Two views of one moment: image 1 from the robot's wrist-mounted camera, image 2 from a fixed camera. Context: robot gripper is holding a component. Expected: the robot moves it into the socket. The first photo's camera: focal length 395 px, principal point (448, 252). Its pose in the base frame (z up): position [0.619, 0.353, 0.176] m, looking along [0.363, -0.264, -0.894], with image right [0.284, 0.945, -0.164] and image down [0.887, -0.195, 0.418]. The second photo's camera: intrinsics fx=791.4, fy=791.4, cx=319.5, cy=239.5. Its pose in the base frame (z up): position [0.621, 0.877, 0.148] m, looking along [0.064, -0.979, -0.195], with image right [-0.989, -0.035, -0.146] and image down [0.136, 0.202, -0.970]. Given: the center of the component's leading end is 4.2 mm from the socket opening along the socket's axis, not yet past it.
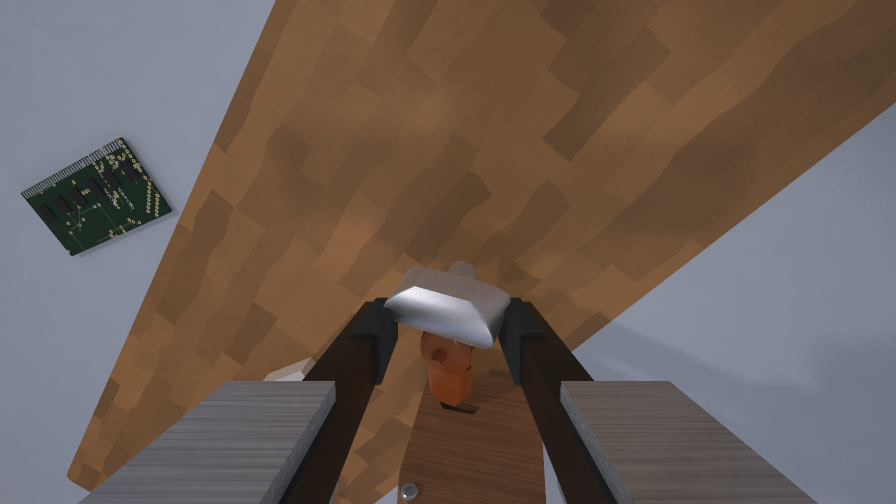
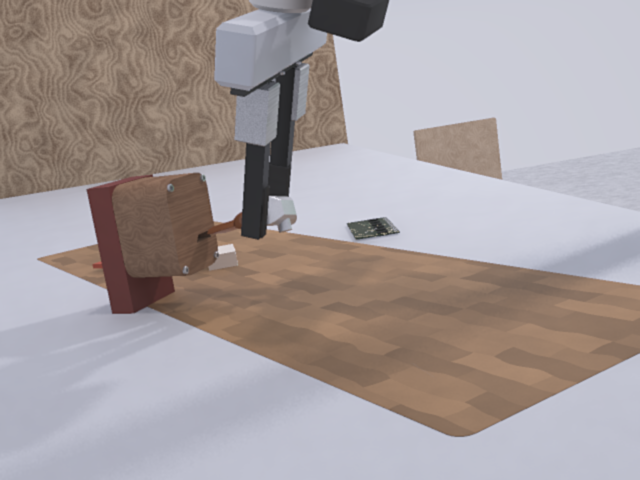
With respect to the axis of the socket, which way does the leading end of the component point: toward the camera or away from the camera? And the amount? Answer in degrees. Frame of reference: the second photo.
toward, 1°

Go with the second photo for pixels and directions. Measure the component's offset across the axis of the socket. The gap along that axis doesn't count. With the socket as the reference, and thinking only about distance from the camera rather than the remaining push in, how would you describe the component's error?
Further from the camera than the target

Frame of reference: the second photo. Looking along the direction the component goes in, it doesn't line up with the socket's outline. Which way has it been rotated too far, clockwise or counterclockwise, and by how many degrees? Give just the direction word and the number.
clockwise 12

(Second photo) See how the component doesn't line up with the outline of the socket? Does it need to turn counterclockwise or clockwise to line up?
counterclockwise

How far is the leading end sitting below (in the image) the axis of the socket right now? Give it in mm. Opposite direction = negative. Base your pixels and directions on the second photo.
-3.0

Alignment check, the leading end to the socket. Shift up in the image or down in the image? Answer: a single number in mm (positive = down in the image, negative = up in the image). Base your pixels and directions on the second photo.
3.0

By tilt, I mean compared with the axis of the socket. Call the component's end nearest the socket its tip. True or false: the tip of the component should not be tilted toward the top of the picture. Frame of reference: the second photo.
False
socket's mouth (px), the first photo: (458, 406)
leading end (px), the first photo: (447, 400)
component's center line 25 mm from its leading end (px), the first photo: (447, 364)
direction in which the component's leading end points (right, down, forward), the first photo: [0.00, 0.80, 0.60]
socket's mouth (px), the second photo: (203, 236)
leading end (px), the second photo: (211, 231)
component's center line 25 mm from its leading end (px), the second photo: (239, 223)
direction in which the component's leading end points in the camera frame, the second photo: [-0.88, 0.26, 0.41]
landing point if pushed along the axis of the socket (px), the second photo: (206, 232)
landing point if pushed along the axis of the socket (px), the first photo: (446, 407)

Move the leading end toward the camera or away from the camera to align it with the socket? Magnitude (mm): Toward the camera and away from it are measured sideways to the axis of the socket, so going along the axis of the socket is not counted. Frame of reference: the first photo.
away, 1.8 mm
